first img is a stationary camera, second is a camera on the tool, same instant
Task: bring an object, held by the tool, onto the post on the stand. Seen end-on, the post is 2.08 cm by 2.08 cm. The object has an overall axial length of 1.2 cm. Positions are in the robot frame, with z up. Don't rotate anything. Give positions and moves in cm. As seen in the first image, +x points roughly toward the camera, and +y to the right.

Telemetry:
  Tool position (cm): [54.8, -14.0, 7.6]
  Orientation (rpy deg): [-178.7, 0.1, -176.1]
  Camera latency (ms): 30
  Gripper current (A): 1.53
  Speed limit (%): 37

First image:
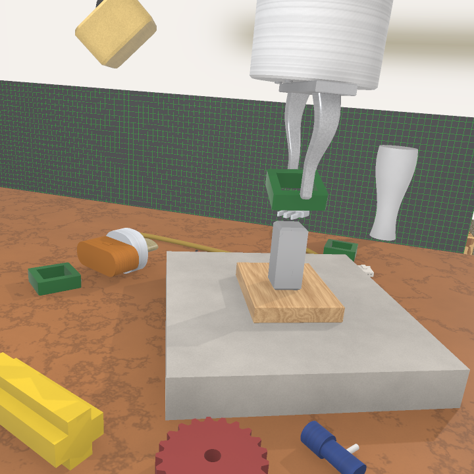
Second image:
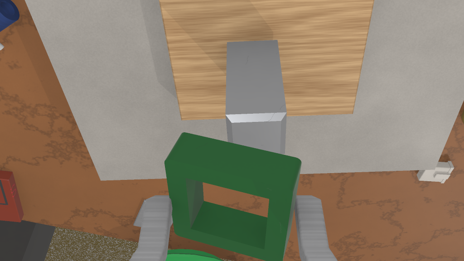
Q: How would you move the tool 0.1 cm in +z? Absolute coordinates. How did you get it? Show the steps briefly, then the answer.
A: Now at [54.8, -14.0, 7.6]
Move by [0.0, 0.0, 0.1]
x: 54.8 + 0.0 = 54.8
y: -14.0 + 0.0 = -14.0
z: 7.6 + 0.1 = 7.7
Answer: [54.8, -14.0, 7.7]
